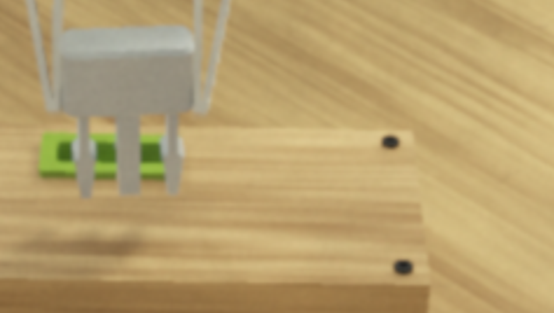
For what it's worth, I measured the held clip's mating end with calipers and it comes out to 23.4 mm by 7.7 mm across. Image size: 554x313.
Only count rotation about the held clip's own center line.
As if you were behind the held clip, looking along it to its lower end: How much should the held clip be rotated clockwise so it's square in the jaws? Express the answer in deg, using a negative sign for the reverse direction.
5

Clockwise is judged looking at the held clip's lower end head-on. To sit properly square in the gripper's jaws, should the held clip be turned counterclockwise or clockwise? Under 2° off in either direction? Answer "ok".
Counterclockwise

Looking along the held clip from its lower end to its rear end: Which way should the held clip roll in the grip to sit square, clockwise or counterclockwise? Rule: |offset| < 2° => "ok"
Counterclockwise
